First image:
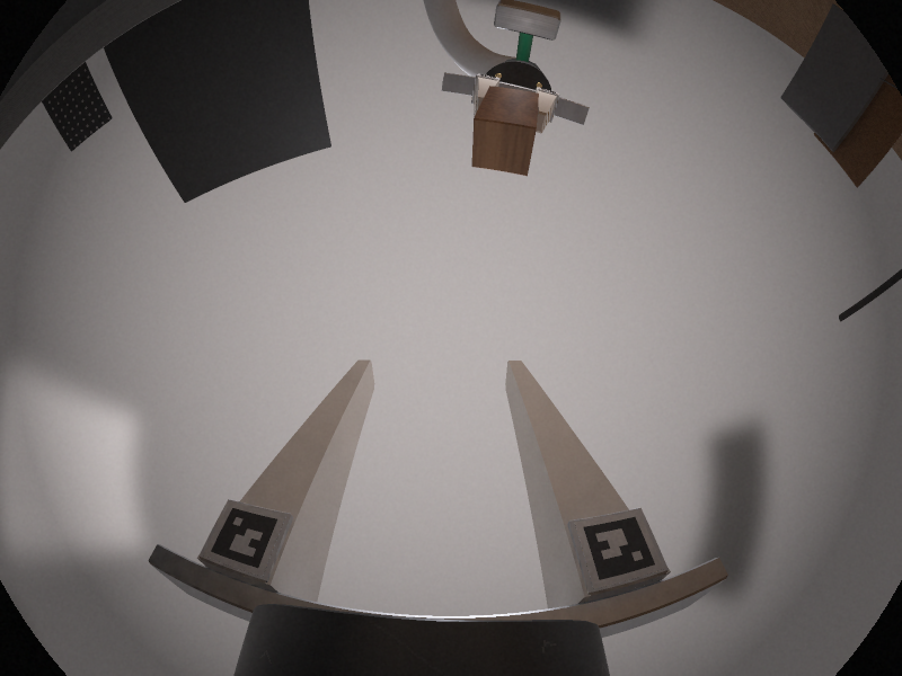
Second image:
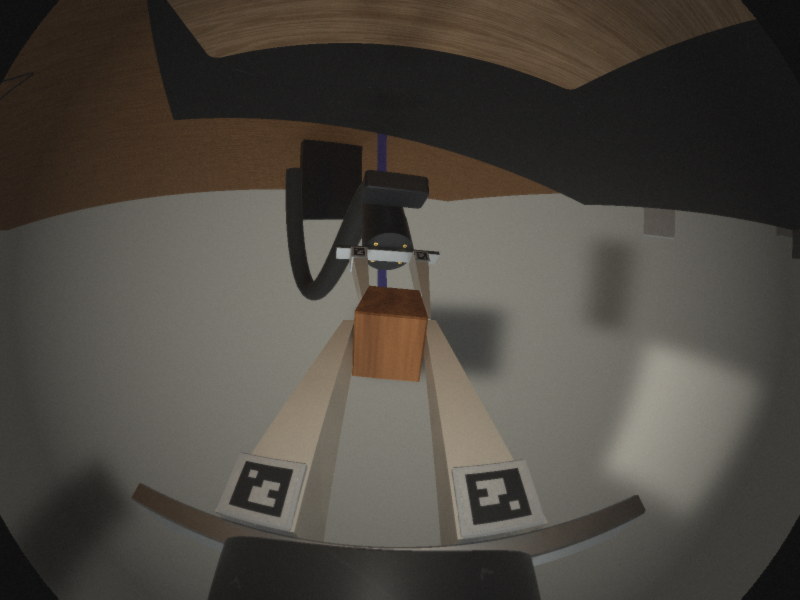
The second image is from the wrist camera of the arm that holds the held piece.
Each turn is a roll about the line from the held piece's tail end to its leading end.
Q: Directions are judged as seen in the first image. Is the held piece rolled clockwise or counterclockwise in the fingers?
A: Counterclockwise

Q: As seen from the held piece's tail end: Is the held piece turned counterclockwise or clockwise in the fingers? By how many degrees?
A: Clockwise, 5 deg

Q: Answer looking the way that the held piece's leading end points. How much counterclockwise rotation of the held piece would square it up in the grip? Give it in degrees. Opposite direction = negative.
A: 5
